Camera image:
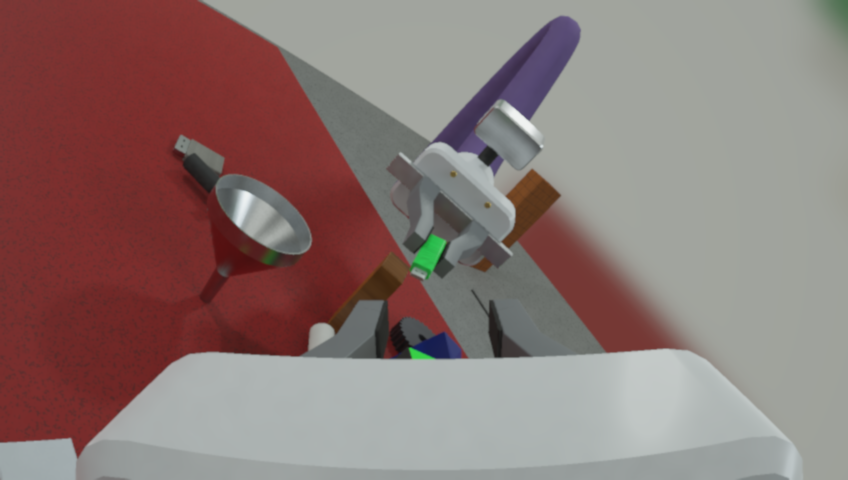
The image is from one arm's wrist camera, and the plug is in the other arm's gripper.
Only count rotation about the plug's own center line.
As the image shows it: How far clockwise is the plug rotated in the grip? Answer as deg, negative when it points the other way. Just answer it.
-18
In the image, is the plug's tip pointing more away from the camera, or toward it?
Toward
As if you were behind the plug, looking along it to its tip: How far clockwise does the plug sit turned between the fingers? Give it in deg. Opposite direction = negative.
+18
